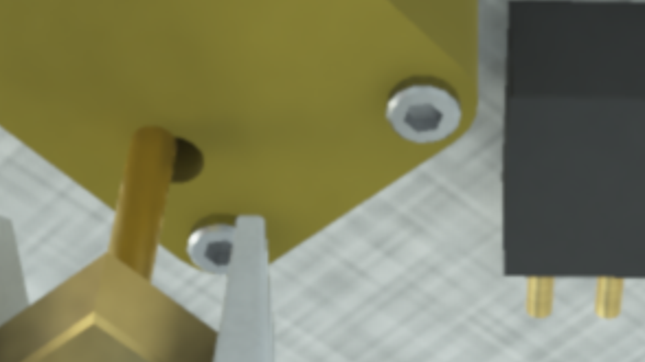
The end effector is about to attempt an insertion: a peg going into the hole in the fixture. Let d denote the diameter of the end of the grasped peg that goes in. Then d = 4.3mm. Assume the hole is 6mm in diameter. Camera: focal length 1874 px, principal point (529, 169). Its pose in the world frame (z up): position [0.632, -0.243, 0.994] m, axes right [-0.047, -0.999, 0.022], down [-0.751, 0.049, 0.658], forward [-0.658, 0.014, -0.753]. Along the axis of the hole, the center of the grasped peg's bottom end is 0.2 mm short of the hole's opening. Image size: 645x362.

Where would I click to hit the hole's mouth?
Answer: (172, 160)
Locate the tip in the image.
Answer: (153, 143)
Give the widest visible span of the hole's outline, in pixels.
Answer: 63 px
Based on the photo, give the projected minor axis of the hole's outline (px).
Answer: 46 px
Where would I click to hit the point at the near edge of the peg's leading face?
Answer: (157, 126)
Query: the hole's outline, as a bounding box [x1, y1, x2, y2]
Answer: [141, 136, 204, 183]
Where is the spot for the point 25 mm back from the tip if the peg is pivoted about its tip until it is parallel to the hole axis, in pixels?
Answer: (115, 333)
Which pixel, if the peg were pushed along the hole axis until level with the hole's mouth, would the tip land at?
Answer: (154, 142)
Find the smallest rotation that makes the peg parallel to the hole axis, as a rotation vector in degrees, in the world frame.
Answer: [0, 0, 0]
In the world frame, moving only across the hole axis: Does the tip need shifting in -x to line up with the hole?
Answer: Yes
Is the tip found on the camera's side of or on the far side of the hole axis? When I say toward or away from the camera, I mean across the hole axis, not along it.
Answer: Camera's side
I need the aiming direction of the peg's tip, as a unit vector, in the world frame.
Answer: [0.00, 0.00, -1.00]
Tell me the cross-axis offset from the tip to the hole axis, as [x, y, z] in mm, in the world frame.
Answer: [-2.3, -1.4, 0.0]
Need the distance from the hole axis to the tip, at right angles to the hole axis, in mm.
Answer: 2.7 mm
